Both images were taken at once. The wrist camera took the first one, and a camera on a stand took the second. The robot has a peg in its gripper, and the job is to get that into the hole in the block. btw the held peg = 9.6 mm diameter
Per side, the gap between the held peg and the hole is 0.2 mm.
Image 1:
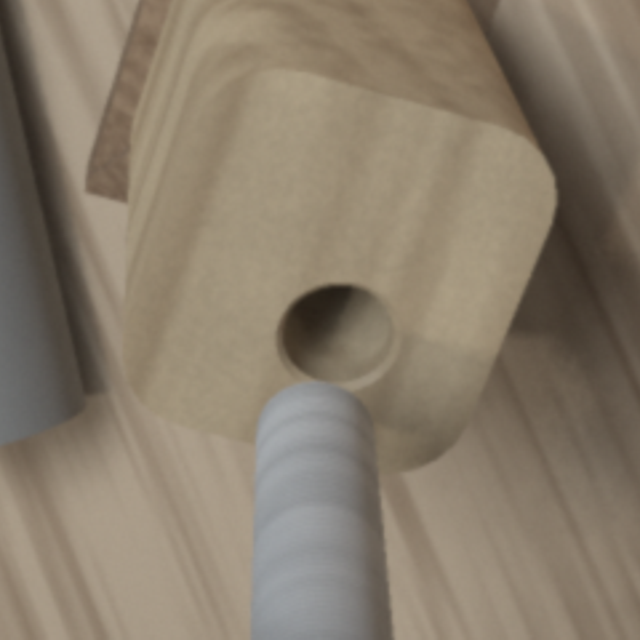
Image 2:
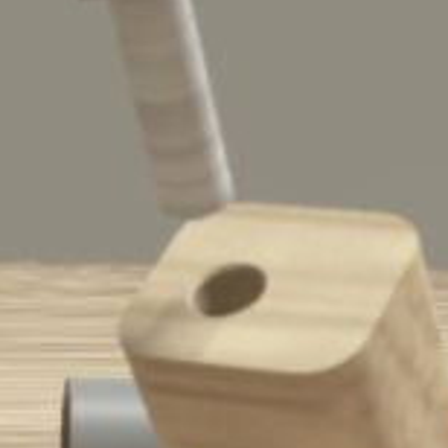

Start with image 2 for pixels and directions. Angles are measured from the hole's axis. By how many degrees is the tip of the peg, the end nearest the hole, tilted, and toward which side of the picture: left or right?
4° to the left
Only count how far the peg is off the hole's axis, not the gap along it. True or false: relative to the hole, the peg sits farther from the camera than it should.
True
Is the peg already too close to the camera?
No
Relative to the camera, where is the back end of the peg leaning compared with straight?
Away from the camera
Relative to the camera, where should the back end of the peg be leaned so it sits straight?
Toward the camera
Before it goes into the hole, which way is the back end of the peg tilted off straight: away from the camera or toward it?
The back end is tilted 3° away from the camera.
